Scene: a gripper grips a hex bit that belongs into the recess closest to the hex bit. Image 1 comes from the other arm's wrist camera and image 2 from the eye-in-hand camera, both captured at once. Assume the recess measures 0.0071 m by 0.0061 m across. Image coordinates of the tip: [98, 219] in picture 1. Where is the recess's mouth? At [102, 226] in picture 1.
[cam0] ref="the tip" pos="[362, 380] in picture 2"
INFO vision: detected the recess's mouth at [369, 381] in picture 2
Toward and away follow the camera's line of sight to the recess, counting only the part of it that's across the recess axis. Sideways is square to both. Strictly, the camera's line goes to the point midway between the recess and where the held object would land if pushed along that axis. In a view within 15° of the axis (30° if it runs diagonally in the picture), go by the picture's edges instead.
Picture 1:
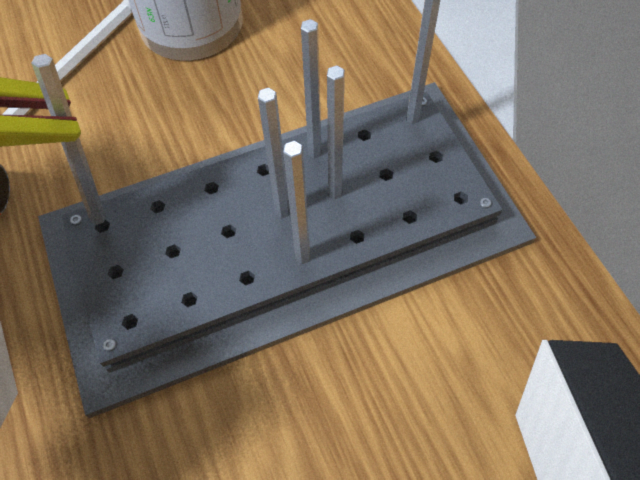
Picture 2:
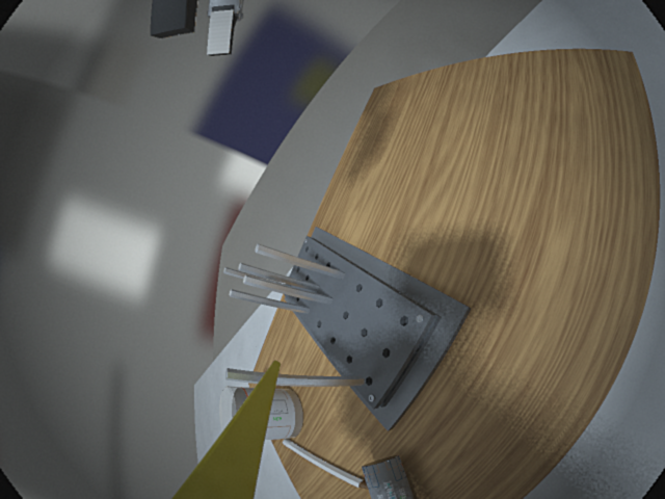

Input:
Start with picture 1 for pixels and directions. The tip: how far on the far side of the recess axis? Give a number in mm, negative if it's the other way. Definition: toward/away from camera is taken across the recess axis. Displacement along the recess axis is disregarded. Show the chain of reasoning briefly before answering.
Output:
Picture 1: tip at [98, 219], recess at [102, 226]
Picture 2: tip at [362, 380], recess at [369, 381]
Let g be the gap along the axis, d the offset away from picture 1's camera, and s the offset to the right in picture 1
s ≈ 0.1 mm
In picture 1 it looks 3.3 mm out along the axis: 0.57 g + 0.82 d = 3.3
In picture 2 it looks -0.7 mm across the axis (down is positive): 0.86 d - 0.52 s = -0.7
Solving: g = 6.9 mm, d = -0.8 mm
Final answer: -0.8

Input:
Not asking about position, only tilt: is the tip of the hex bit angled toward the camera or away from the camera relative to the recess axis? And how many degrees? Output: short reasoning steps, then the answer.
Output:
Tip at [98, 219]
50 mm back along its center line: [68, 136]
If it were straight, that would be at [53, 149]
The difference has a component of 5.4 px away from the camera
At about 2.16 px/mm, that's 5.4 / 2.16 = 2.5 mm
Its back end leans asin(2.5 / 50) = 3° that way, so its tip points toward the camera
Final answer: 3 deg toward

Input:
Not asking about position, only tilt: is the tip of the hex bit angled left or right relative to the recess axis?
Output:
left

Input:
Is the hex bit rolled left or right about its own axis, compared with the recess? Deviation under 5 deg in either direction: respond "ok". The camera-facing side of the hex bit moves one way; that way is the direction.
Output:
ok

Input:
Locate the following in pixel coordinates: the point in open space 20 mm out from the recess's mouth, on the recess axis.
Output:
[86, 201]

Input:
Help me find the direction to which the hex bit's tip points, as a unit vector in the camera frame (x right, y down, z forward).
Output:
[-0.06, 0.58, 0.82]

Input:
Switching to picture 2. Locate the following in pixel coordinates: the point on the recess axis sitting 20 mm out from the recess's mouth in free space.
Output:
[346, 382]

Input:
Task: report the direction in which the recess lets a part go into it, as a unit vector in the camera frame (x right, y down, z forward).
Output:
[0.78, 0.30, 0.55]

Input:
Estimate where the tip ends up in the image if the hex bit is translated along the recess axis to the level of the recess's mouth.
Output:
[369, 380]

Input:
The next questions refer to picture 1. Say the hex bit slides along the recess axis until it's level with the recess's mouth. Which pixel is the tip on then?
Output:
[103, 227]

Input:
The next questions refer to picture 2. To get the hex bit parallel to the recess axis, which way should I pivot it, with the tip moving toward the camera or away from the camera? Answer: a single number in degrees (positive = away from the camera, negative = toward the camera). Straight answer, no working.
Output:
8

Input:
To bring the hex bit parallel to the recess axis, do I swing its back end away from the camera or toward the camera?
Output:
toward
